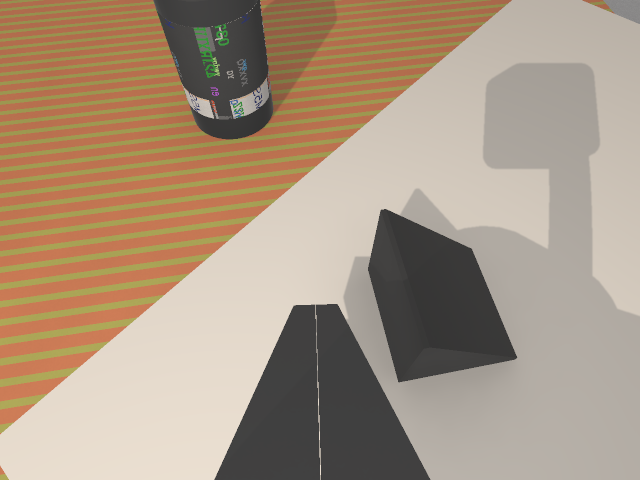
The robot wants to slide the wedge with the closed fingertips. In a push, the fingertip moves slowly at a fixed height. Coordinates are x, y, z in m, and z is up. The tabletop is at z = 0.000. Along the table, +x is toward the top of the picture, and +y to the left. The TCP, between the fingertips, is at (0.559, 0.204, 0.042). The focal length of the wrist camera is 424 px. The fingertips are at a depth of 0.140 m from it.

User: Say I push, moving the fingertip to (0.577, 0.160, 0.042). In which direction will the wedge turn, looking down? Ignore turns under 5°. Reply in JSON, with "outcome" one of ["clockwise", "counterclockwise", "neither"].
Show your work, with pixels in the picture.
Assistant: The push goes from (316, 321) to (442, 271).
In the picture, it goes mostly right.
The center of mass is at (429, 300). Projected to the push's height, it's at (445, 272).
The push's line passes through the center of mass.
Pushing right, through the center of mass, slides it with almost no turn.
Answer: {"outcome": "neither"}
